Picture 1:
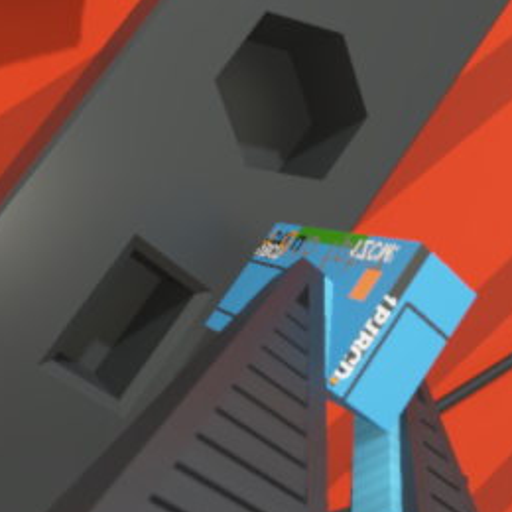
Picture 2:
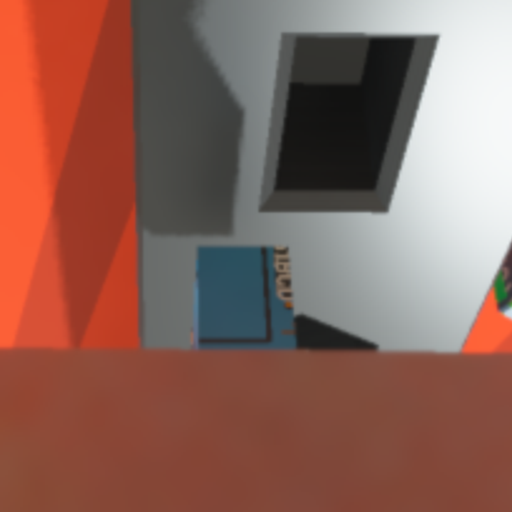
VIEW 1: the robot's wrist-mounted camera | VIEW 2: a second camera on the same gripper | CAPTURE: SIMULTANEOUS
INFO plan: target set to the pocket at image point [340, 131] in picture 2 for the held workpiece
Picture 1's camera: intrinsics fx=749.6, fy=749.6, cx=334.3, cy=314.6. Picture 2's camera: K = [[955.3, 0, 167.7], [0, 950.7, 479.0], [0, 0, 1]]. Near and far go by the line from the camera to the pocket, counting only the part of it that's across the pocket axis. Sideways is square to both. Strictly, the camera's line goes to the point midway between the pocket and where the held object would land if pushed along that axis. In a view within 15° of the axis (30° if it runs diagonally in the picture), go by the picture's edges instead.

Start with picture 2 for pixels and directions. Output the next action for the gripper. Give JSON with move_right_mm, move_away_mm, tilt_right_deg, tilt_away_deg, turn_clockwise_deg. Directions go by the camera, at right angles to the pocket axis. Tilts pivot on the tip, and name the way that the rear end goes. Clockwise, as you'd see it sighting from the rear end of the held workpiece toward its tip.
{"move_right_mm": 15.0, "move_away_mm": -15.7, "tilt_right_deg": 0, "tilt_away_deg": 0, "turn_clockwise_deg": 0}
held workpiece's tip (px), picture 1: [265, 292]
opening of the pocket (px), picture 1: [129, 327]
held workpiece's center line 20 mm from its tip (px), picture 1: [319, 310]
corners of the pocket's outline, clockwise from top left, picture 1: [137, 249], [199, 294], [121, 403], [54, 362]
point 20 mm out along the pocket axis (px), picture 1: [162, 350]
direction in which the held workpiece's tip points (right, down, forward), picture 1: [-0.48, -0.16, 0.86]
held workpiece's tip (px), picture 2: [236, 300]
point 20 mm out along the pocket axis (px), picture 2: [354, 252]
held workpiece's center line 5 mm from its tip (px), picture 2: [237, 329]
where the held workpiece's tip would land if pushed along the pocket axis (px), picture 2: [233, 233]
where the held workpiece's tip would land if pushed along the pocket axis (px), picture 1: [239, 283]
